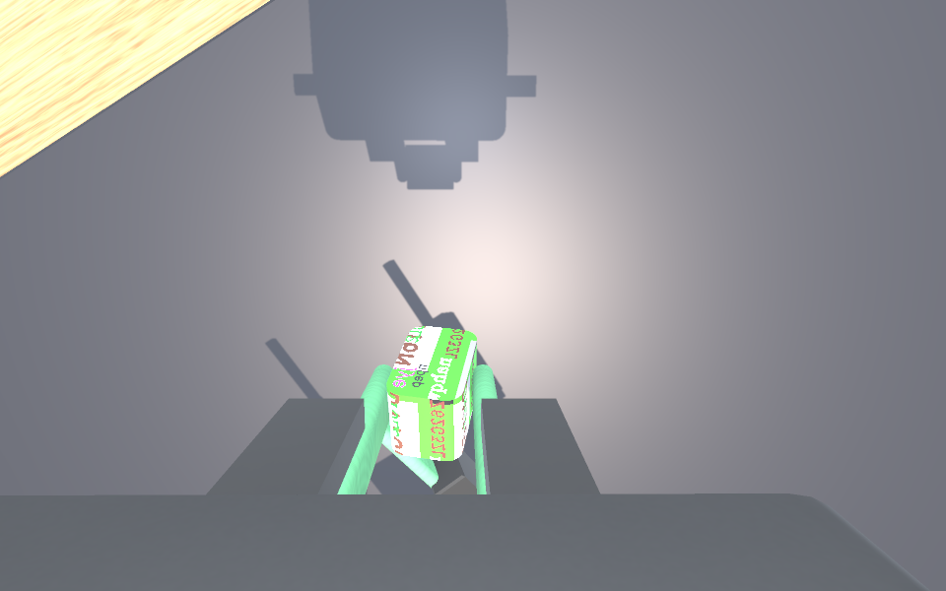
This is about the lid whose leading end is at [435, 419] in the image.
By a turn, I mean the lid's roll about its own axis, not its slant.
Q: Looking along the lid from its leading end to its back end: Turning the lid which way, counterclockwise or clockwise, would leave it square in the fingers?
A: clockwise
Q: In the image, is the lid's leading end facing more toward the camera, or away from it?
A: away
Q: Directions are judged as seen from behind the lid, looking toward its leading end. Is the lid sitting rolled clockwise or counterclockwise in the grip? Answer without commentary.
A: clockwise
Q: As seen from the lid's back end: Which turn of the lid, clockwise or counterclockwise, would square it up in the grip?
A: counterclockwise
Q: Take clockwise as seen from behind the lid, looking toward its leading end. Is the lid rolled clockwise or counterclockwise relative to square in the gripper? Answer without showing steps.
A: clockwise
